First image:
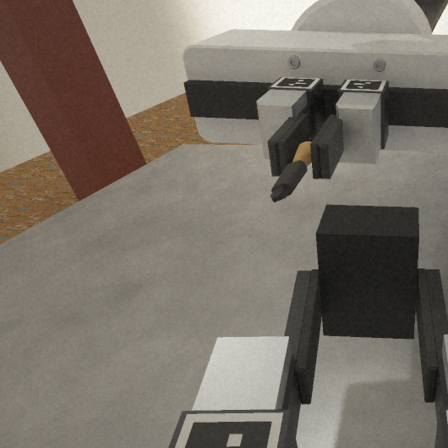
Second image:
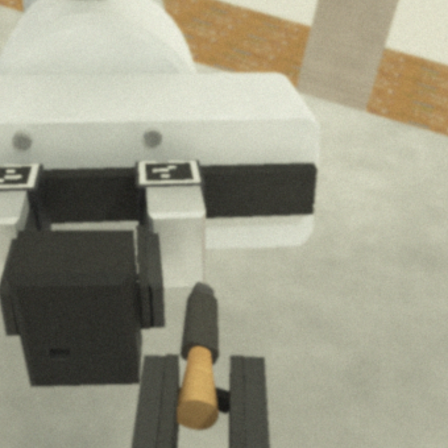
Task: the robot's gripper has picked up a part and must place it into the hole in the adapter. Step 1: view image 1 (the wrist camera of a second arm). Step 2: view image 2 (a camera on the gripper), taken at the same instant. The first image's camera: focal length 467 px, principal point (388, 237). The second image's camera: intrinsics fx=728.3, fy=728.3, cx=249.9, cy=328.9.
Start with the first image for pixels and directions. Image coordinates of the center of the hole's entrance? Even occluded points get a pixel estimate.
(387, 266)
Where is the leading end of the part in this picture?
(276, 199)
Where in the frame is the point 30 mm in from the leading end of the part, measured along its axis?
(305, 154)
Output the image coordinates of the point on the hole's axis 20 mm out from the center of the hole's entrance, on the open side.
(390, 229)
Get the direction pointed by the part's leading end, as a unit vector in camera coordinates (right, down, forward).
[-0.10, 0.52, -0.85]
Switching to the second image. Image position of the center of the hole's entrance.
(59, 354)
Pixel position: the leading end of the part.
(203, 285)
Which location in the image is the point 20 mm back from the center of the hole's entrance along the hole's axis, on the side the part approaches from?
(45, 431)
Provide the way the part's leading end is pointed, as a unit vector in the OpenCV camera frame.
[-0.02, -0.62, 0.78]
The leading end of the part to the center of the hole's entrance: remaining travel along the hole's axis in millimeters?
1.7 mm
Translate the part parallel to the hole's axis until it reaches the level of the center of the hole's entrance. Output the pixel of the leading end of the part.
(202, 279)
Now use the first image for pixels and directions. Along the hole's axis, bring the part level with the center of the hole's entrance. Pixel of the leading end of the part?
(274, 202)
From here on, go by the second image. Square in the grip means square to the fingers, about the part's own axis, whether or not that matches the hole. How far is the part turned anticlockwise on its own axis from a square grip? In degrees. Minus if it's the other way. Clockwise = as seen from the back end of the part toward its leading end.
-23
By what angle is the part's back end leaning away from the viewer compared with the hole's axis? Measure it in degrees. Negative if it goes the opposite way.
-1
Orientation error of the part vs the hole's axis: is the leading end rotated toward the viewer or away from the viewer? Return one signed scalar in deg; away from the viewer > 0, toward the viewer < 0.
+1
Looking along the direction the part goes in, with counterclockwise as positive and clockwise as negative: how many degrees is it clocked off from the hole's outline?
-23°
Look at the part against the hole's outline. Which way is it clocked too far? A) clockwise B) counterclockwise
A
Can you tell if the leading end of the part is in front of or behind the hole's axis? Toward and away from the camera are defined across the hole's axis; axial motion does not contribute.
in front
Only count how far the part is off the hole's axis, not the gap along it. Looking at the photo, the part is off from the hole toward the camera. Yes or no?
Yes
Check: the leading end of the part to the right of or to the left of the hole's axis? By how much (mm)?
right, 25.6 mm
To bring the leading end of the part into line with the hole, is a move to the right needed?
no
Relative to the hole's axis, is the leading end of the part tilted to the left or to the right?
right
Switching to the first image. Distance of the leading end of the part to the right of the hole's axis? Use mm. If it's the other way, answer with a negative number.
-32.0
